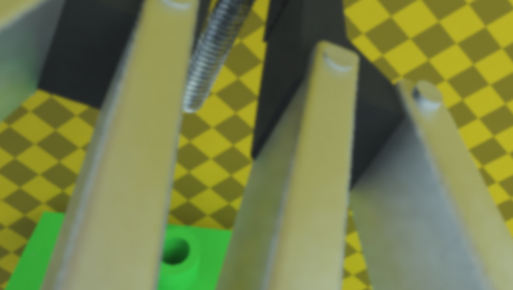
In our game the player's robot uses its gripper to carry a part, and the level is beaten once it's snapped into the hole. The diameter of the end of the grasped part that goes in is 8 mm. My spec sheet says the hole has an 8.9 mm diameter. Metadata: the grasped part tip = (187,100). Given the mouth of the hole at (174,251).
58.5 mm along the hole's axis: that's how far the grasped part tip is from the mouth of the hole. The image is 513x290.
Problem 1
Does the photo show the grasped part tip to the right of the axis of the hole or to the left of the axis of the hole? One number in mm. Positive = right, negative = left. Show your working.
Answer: Tip at (187,100), hole at (174,251)
Gap along the axis ≈ 58.5 mm
Pushed straight in, it lands at (173,253)
Its miss has a component of 0.4 px left
Scale that way ≈ 3.58 px/mm
Offset = 0.4 / 3.58 = 0.1 mm
Answer: -0.1
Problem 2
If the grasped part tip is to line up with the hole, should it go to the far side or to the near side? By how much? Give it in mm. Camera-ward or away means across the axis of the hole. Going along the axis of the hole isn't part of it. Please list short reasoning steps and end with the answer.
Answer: Tip at (187,100), hole at (174,251)
Gap along the axis ≈ 58.5 mm
Pushed straight in, it lands at (173,253)
Its miss has a component of 2.4 px to the near side
Scale that way ≈ 3.17 px/mm
Offset = 2.4 / 3.17 = 0.8 mm
Answer: 0.8 mm to the far side
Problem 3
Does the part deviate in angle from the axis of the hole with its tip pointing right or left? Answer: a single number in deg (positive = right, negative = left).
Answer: -16
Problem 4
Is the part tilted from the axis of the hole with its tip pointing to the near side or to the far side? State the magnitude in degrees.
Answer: 3° to the far side
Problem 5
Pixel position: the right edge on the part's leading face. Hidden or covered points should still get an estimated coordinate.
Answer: (202,103)
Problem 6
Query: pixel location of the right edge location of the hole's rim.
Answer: (190,250)
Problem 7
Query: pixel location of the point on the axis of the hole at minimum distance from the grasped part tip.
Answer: (187,98)
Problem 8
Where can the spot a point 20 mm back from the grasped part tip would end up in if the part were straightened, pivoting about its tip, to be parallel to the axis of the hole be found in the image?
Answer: (192,33)
